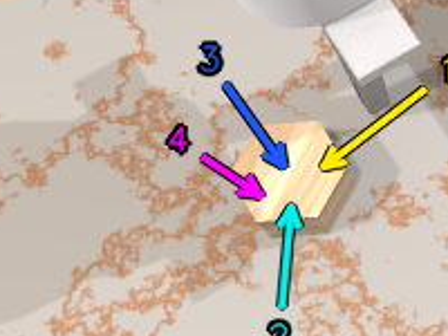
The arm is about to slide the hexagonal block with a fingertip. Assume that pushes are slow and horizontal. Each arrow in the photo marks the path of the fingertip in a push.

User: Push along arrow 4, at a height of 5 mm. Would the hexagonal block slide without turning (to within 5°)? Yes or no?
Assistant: No
